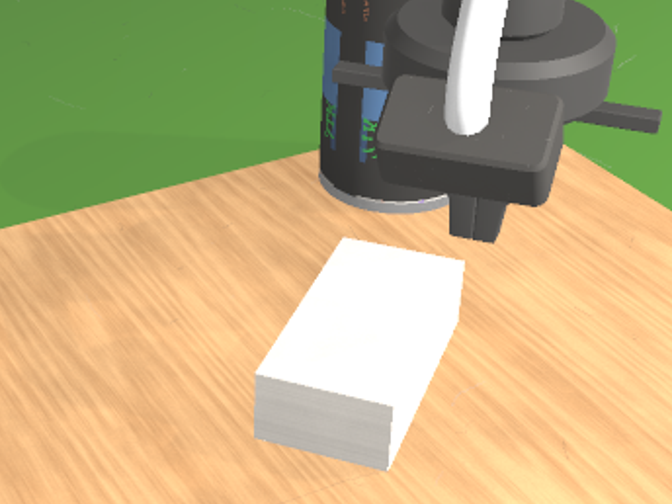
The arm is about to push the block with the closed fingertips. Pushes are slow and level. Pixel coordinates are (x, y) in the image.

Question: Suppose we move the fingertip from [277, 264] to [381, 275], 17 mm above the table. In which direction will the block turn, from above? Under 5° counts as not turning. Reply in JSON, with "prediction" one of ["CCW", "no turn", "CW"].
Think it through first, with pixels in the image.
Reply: In the image, it goes mostly right.
The center of mass is at [363, 345]. Projected to the push's height, it's at [364, 338].
The push's line passes above the center of mass.
Pushing right, above the center of mass, turns it clockwise.
Answer: {"prediction": "CW"}
